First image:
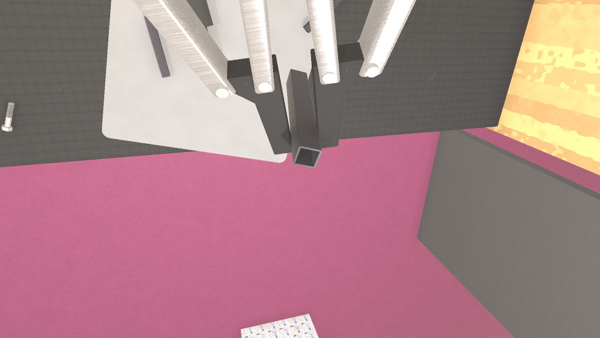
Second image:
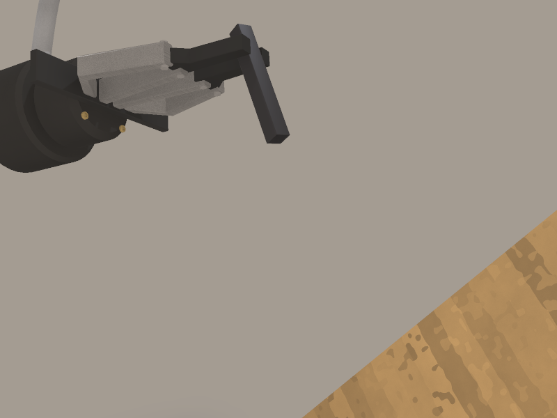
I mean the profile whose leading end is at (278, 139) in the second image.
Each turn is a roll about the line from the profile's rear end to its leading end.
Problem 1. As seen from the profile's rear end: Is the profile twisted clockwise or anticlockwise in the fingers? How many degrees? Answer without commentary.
24 degrees clockwise
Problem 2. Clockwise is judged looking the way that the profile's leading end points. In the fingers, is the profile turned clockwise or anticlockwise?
Clockwise
